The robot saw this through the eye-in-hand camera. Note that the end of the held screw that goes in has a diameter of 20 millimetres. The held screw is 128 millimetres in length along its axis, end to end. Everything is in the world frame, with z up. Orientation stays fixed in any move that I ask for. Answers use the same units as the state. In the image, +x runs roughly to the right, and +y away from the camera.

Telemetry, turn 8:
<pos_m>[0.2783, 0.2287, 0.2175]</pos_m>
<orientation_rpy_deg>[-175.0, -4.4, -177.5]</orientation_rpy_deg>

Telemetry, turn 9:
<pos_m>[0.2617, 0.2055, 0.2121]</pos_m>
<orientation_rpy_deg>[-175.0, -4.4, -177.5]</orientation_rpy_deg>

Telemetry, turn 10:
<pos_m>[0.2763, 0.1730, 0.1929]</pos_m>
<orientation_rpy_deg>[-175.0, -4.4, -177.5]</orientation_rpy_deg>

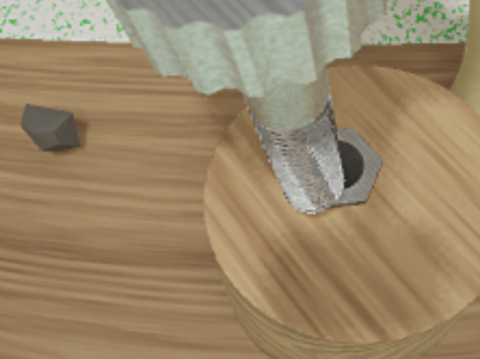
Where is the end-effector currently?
[0.2763, 0.1730, 0.1929]
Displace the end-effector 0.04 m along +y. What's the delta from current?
[0.0000, 0.0400, 0.0000]
